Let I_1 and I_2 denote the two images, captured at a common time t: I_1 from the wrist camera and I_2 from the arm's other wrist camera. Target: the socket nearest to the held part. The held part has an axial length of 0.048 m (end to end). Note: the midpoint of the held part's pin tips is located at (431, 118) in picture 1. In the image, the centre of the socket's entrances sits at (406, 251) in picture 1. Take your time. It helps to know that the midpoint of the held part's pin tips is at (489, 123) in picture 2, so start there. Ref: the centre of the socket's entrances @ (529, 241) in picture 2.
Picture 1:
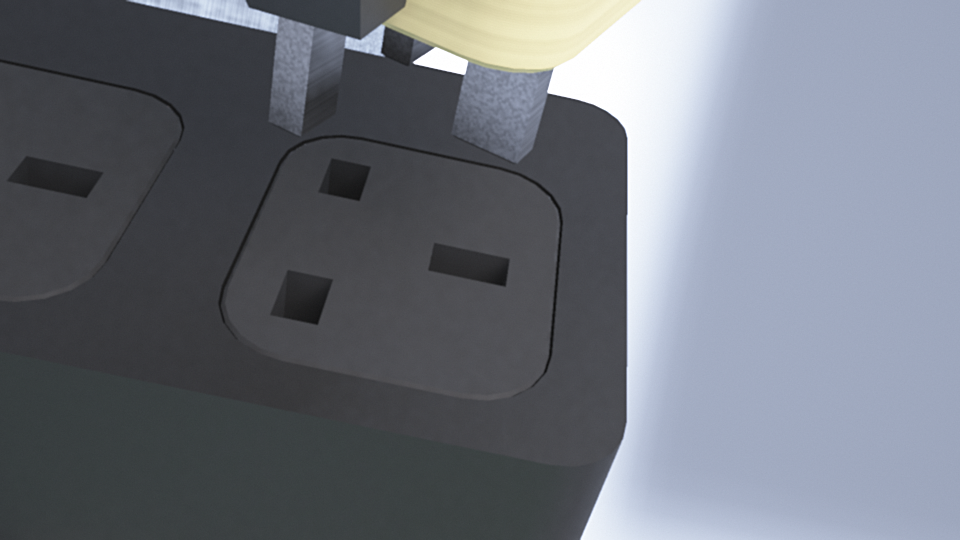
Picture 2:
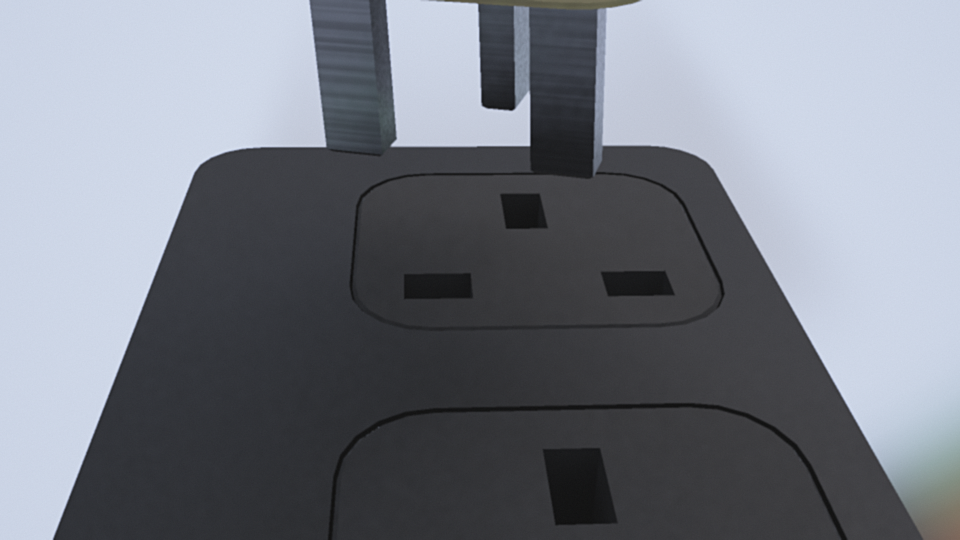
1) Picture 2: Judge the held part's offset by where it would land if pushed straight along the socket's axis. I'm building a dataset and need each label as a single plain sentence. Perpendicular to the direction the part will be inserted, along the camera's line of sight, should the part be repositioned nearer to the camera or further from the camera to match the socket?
It should be repositioned further from the camera.
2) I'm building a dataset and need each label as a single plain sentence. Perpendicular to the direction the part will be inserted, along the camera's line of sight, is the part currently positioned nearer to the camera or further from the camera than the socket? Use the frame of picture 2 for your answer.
It is positioned nearer to the camera.
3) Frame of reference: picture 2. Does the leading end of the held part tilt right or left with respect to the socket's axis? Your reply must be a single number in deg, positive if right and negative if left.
3
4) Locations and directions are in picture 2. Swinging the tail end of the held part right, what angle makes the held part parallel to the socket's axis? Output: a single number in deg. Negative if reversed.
3
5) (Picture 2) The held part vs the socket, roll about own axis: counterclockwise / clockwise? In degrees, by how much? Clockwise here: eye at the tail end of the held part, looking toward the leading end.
21° clockwise
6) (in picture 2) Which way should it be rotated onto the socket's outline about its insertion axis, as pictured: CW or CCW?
CCW
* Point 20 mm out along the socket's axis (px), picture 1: (431, 105)
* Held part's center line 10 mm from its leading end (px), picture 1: (448, 36)
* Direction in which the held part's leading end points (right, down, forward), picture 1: [-0.20, 0.77, 0.61]
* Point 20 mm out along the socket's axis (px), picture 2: (538, 80)
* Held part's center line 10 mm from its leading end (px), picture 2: (486, 34)
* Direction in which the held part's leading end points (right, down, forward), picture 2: [0.03, 0.86, 0.51]
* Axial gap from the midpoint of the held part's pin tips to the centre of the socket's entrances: 15 mm
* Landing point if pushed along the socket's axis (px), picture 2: (485, 241)
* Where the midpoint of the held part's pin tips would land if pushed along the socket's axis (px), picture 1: (412, 223)
